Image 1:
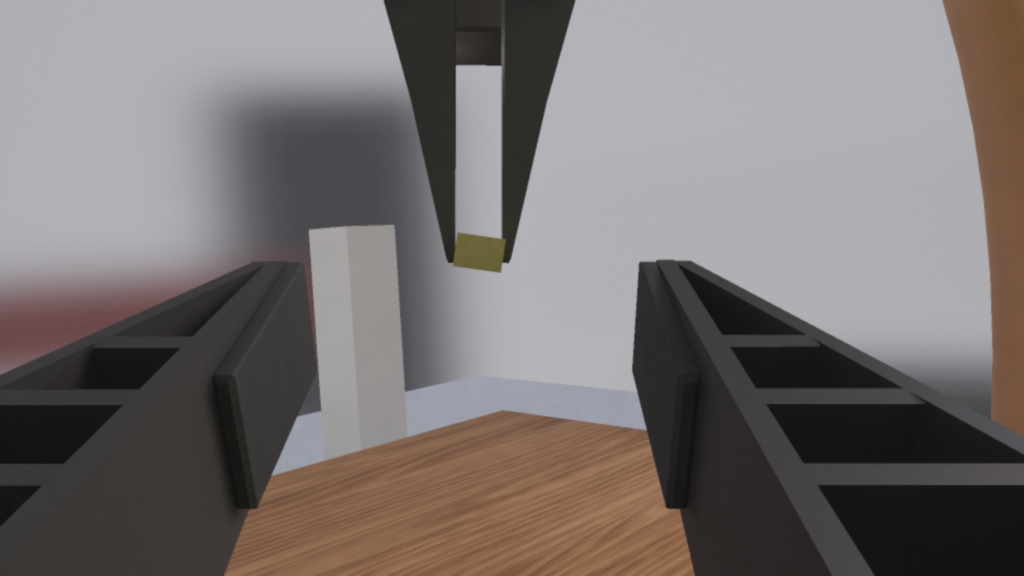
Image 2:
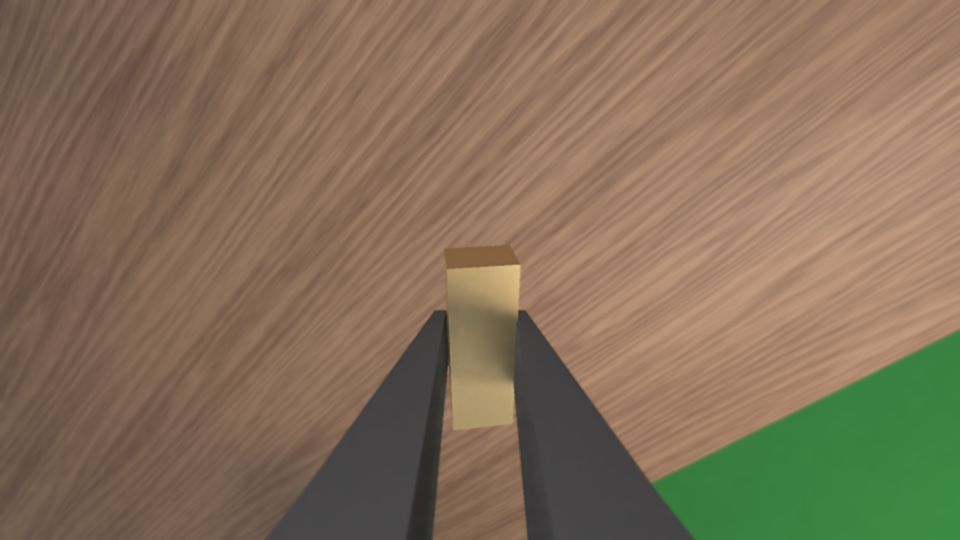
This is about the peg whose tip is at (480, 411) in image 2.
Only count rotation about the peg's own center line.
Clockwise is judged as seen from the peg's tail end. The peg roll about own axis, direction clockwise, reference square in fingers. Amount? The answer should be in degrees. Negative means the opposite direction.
-8
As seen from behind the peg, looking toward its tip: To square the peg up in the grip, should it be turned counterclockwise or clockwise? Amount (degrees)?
Clockwise, 8°
